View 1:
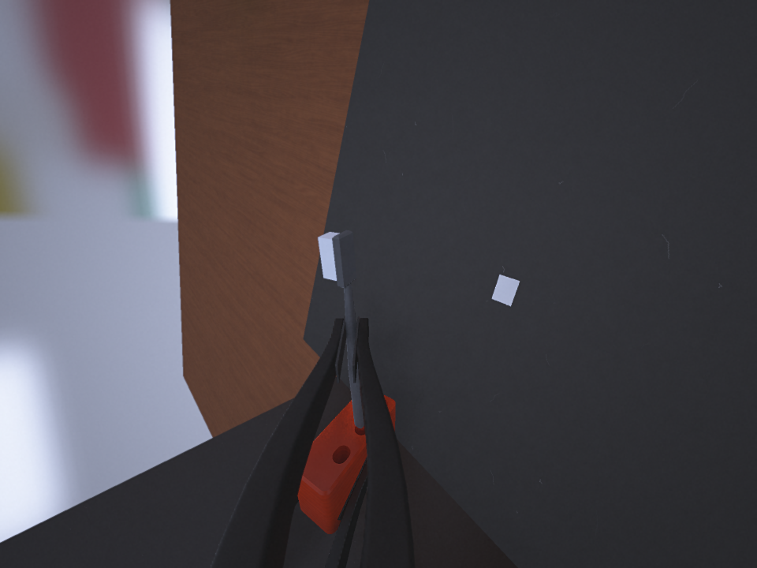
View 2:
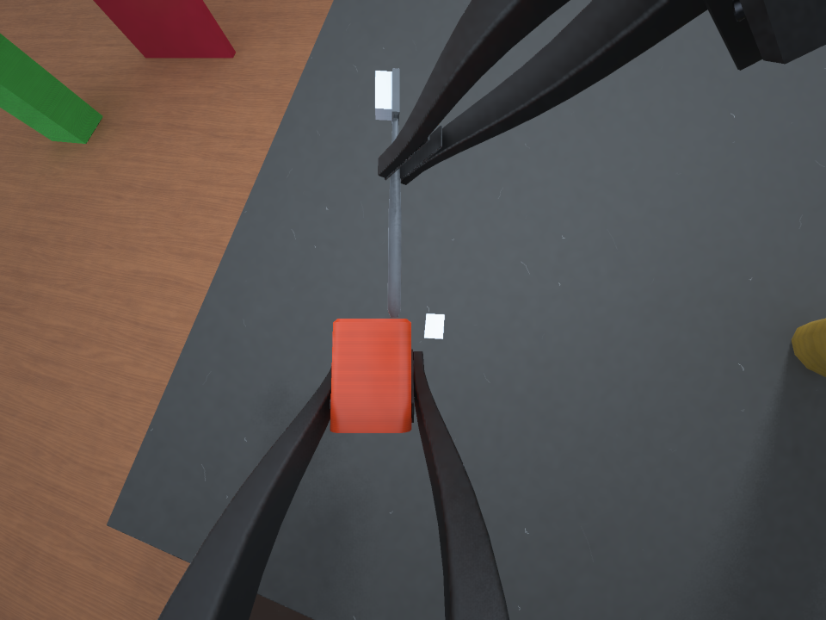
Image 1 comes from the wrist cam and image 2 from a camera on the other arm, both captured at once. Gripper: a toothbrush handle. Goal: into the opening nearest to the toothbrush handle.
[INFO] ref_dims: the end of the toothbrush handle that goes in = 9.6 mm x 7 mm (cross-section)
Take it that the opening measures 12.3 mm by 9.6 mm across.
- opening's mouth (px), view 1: x=362, y=427
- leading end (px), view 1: x=361, y=424
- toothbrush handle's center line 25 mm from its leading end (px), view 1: x=358, y=398
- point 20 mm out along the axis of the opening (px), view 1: x=361, y=406
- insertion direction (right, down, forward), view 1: [0.02, 0.90, 0.43]
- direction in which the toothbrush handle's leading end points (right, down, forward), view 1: [0.04, 0.88, 0.46]
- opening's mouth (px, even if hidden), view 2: x=394, y=325
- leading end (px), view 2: x=394, y=316
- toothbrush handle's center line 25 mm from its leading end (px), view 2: x=394, y=269
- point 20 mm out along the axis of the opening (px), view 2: x=394, y=288
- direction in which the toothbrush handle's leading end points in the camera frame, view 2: [0.00, 1.00, -0.06]
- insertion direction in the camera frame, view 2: [0.00, 0.99, -0.11]
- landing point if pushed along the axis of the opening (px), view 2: x=394, y=325
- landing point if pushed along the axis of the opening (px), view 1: x=361, y=429

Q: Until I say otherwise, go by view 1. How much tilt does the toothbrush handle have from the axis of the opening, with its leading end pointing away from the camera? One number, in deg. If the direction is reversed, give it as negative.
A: 2

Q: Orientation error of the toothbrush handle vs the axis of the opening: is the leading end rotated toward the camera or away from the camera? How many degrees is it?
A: away, 2°

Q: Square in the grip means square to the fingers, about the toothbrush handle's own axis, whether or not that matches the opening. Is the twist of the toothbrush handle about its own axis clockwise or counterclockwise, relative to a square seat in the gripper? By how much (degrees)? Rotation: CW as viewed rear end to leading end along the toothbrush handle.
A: clockwise, 29°

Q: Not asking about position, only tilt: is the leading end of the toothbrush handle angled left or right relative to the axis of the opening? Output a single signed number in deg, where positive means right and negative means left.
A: 2

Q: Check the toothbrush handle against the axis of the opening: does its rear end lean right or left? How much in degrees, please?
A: left, 2°
